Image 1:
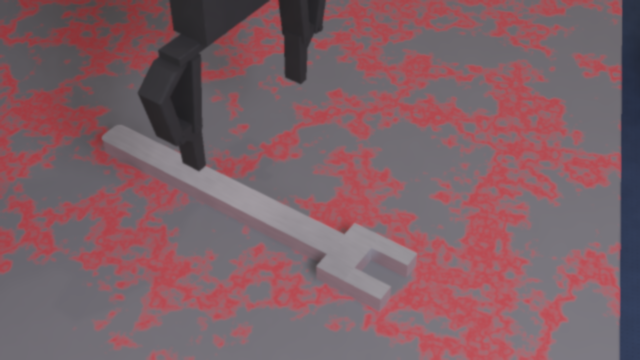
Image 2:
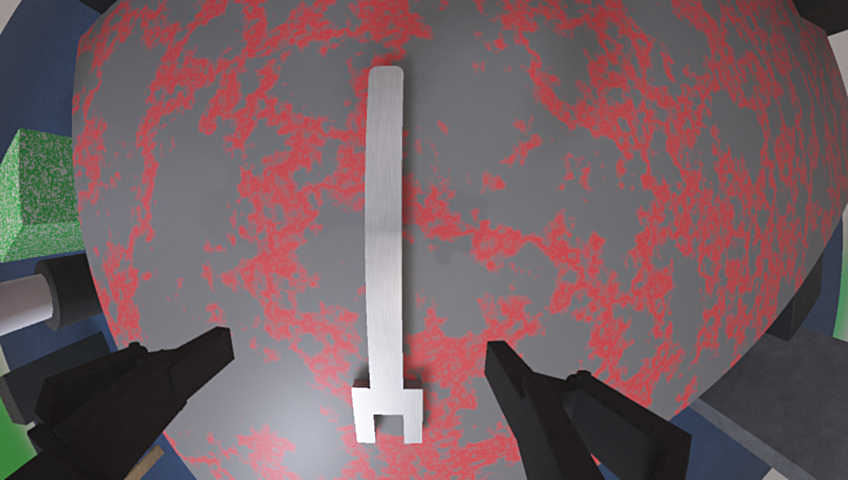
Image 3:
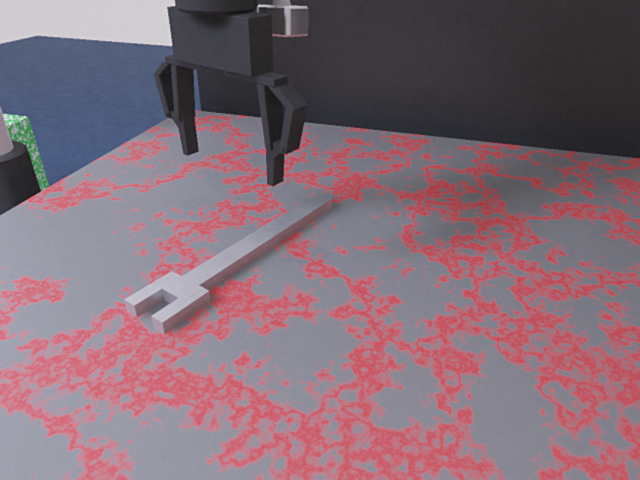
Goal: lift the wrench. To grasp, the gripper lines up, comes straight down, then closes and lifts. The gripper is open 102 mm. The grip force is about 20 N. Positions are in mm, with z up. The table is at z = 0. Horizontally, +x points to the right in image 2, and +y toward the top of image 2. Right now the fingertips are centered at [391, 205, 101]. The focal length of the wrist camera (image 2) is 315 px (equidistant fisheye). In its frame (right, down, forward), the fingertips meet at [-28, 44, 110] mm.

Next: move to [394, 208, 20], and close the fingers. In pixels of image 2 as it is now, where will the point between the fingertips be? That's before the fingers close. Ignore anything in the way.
[377, 294]

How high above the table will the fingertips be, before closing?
20 mm

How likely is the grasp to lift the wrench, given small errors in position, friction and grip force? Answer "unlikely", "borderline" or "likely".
unlikely
